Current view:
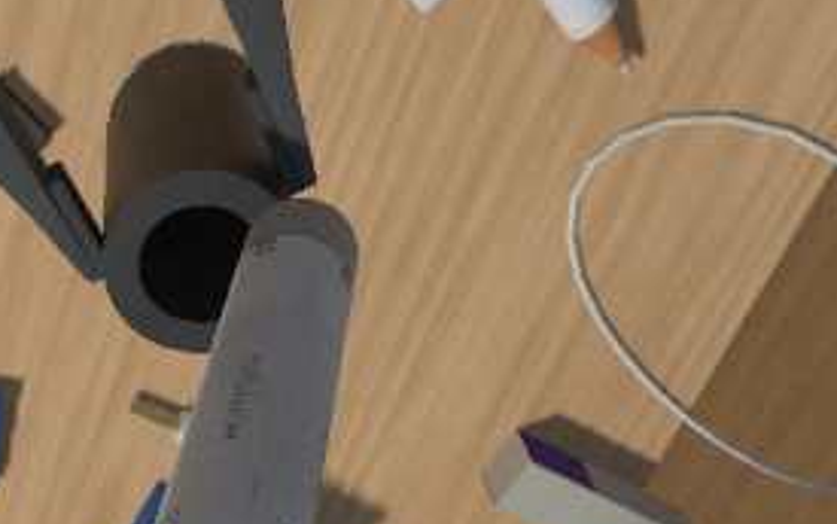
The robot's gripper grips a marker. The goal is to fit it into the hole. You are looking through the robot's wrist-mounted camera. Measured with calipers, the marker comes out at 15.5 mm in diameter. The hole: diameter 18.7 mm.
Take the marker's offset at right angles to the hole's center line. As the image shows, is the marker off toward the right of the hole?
Yes
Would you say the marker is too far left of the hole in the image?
No
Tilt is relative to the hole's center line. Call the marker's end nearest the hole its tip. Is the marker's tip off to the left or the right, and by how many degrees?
The right, 8.5°
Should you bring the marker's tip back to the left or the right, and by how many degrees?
The left, 8.5°
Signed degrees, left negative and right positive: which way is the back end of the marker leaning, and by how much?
-8.5°
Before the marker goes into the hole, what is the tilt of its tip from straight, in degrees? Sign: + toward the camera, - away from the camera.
-8.7°
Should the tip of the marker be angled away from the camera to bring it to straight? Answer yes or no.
no
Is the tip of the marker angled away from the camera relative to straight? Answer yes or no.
yes
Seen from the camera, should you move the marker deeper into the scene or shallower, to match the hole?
Deeper
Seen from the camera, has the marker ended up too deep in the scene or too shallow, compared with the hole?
Too shallow
